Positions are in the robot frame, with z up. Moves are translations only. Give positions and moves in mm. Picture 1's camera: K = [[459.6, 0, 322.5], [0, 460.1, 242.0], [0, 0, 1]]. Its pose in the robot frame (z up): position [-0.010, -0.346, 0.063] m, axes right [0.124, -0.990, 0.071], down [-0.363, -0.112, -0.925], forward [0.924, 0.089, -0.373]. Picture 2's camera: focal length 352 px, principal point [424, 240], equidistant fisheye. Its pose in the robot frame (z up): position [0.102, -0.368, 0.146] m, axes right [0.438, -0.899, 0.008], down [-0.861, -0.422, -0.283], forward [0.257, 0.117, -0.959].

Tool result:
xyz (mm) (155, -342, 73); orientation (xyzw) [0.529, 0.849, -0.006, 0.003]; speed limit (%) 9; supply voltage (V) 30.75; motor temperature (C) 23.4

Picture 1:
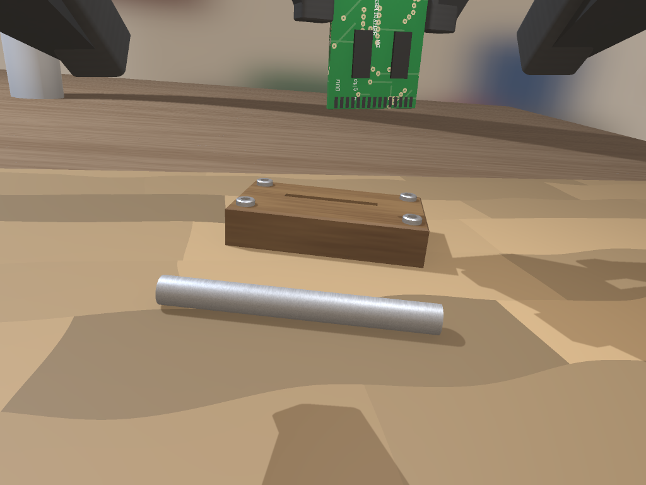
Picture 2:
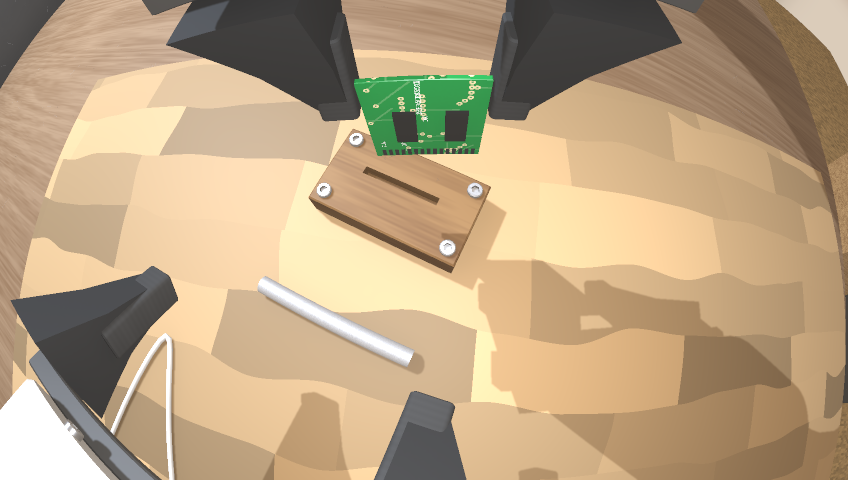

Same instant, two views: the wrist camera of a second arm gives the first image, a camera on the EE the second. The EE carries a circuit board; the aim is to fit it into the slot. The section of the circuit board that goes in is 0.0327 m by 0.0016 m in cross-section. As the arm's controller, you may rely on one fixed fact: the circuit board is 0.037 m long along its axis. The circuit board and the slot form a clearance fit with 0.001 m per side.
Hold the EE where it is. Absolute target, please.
(155, -342, 73)
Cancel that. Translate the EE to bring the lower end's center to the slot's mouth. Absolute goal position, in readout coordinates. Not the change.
(154, -330, 39)
